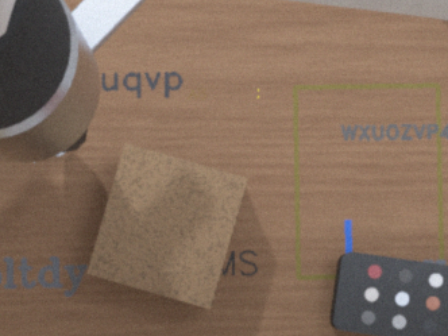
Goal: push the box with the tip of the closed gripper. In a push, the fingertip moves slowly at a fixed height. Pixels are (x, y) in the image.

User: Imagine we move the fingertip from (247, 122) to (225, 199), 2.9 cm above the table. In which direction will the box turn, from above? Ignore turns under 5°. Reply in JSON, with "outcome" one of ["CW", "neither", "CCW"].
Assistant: {"outcome": "CW"}
